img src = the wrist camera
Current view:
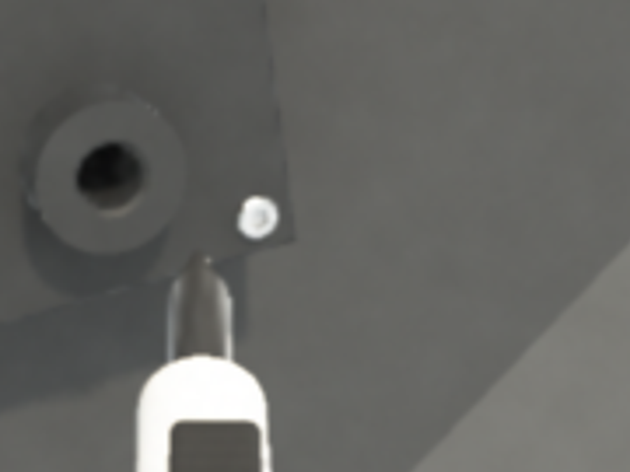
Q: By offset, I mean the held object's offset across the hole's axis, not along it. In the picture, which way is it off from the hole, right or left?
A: left

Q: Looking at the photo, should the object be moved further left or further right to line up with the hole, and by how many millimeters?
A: Further right, 1.1 mm

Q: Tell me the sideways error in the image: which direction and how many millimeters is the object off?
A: Left, 1.1 mm

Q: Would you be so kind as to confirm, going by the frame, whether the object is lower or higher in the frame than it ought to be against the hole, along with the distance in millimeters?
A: Higher, 2.6 mm

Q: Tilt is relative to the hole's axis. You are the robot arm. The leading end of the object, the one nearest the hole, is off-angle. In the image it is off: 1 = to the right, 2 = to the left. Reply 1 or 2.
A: 1

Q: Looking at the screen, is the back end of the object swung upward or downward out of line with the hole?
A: downward

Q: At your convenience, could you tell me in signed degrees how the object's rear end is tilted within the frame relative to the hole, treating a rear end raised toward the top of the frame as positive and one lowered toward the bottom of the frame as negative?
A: -10°

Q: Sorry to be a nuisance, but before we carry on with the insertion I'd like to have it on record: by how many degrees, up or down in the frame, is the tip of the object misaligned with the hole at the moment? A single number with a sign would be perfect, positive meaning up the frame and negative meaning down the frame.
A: +10°
